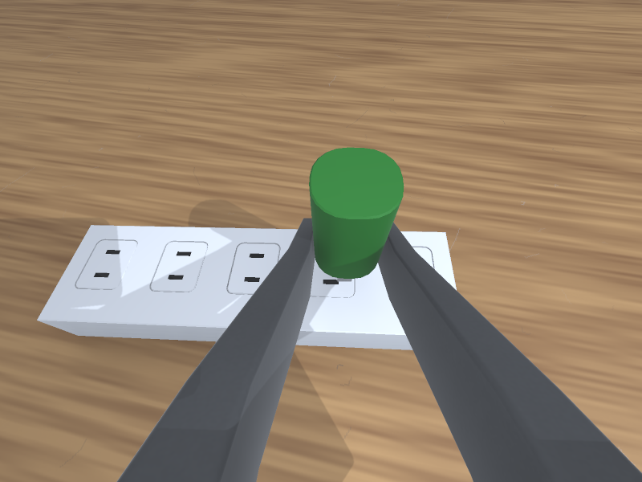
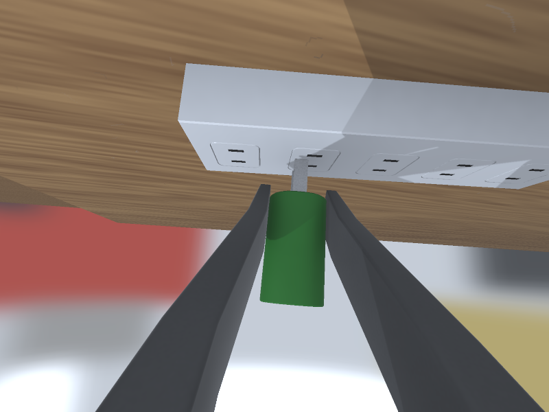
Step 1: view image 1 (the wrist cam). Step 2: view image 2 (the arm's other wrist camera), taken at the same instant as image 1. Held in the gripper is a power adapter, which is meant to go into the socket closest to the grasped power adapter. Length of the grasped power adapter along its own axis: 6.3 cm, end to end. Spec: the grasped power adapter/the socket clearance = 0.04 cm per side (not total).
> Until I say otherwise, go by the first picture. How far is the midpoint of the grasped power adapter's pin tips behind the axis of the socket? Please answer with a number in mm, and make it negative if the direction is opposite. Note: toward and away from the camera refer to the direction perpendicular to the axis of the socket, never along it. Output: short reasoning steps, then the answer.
The first picture: tip at (344, 267), socket at (331, 269)
The second picture: tip at (299, 165), socket at (312, 161)
Let g be the gap along the axis, d the offset away from the first picture's camera, and s the offset to the right in the first picture
s ≈ 6.1 mm
In the first picture it looks 0.7 mm out along the axis: 0.45 g + 0.89 d - 0.04 s = 0.7
In the second picture it looks 2.2 mm out along the axis: 0.92 g + 0.39 d - 0.05 s = 2.2
Solving: g = 2.9 mm, d = -0.4 mm
Answer: -0.4
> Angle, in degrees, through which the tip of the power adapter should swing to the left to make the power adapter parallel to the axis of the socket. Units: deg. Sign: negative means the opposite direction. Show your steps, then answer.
Tip at (344, 267)
50 mm back along its center line: (352, 206)
If it were straight, that would be at (345, 195)
The difference has a component of 6.5 px to the right
At about 3.15 px/mm, that's 6.5 / 3.15 = 2.1 mm
Its tail end leans asin(2.1 / 50) = 2° that way, so its tip points to the left
Answer: -2
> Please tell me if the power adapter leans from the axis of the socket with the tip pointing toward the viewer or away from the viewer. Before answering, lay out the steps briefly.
If it were straight, the power adapter would be seen about 27° from end-on
It's seen about 23° from end-on
Its tail end leans 27 - 23 = 4° toward the viewer, so its tip points away from the viewer
Answer: Away
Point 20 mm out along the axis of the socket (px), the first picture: (330, 247)
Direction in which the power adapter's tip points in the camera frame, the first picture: [0.00, 0.46, 0.89]
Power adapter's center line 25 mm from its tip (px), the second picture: (296, 214)
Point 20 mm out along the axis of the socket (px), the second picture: (311, 200)
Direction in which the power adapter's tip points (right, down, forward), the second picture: [0.08, -0.95, 0.32]
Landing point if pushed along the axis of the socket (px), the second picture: (299, 160)
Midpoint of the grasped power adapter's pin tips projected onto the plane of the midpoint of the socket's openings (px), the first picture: (344, 269)
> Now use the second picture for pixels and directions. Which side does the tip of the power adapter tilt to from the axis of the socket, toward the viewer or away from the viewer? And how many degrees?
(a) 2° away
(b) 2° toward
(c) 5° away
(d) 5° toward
c
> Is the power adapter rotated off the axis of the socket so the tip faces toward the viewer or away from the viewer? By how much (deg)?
5° away
